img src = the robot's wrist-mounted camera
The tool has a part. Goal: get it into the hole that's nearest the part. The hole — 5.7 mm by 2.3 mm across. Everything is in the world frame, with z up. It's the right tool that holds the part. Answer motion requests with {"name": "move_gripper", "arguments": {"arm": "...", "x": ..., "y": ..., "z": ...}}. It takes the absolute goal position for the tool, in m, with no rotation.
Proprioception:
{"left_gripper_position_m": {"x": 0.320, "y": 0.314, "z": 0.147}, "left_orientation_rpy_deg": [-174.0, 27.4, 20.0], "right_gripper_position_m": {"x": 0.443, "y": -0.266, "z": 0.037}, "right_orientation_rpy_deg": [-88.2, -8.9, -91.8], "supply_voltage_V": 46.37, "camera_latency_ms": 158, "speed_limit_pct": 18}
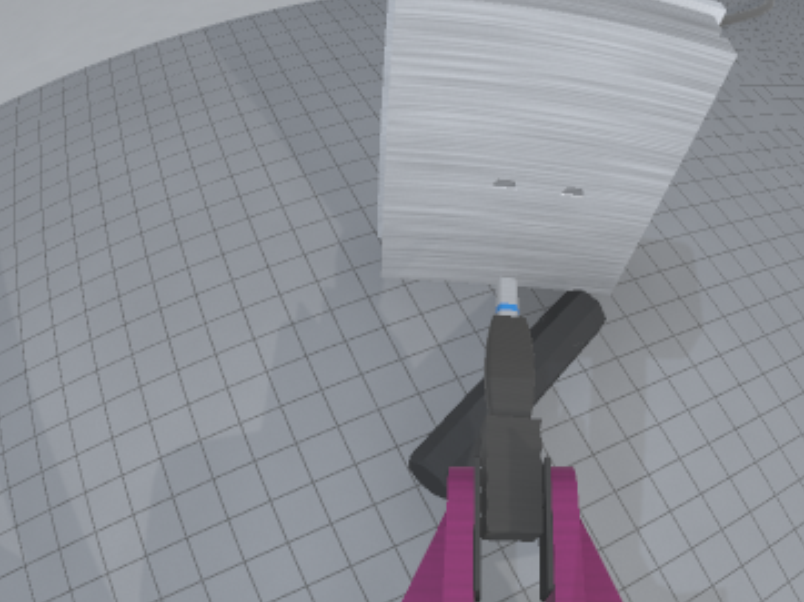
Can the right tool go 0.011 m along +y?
{"name": "move_gripper", "arguments": {"arm": "right", "x": 0.443, "y": -0.255, "z": 0.037}}
